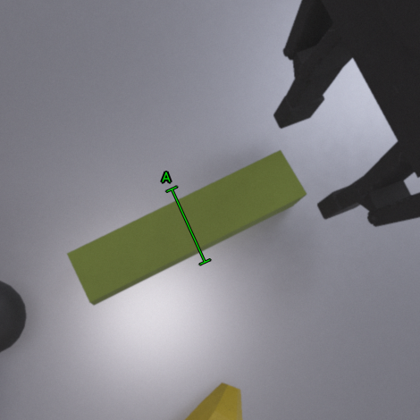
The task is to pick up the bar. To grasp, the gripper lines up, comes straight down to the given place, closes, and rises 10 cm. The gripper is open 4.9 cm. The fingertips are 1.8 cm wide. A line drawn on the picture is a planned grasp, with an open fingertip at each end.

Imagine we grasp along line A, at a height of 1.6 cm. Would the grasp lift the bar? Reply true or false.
true
